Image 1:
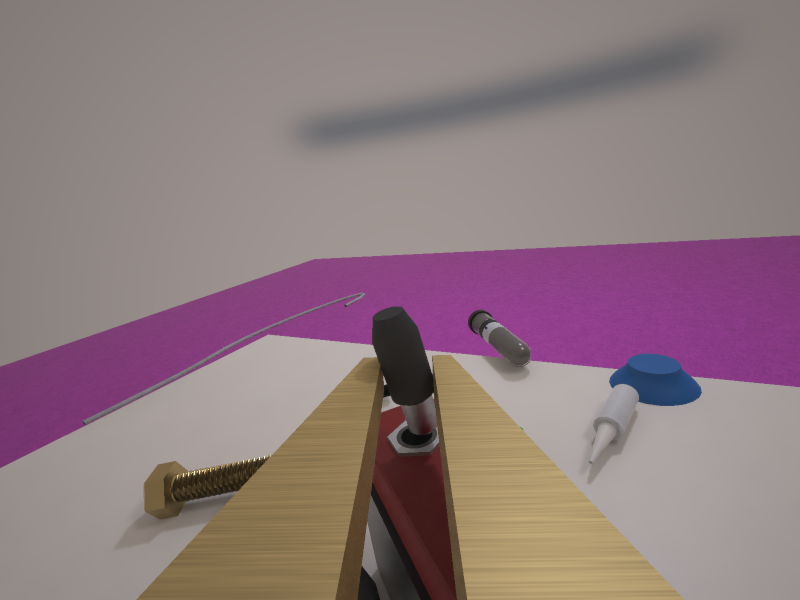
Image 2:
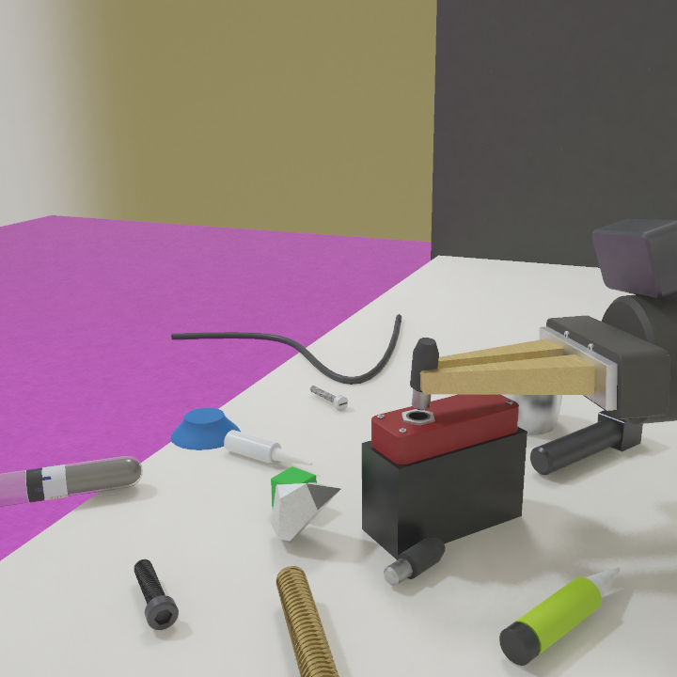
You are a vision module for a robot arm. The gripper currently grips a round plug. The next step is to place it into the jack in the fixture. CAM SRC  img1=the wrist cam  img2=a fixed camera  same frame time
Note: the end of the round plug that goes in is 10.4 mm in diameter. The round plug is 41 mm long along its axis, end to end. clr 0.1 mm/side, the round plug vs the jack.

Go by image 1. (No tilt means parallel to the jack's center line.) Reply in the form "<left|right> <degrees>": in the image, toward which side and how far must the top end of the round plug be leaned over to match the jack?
right 7.9

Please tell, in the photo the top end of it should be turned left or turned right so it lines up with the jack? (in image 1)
right

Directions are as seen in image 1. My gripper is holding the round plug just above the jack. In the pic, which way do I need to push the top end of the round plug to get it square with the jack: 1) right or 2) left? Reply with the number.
1

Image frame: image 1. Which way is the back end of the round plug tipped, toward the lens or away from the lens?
Toward the lens

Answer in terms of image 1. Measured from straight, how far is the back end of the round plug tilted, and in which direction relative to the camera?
1.8°, toward the camera

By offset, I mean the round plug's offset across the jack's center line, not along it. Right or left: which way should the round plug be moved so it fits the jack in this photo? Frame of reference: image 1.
left

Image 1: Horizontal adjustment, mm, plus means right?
-3 mm

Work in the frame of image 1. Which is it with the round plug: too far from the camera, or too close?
Too close to the camera, 2 mm.

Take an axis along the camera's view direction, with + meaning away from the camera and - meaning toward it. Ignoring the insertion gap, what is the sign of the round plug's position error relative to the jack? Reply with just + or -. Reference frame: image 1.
-

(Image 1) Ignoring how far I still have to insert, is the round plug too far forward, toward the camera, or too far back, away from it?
It's too far forward.
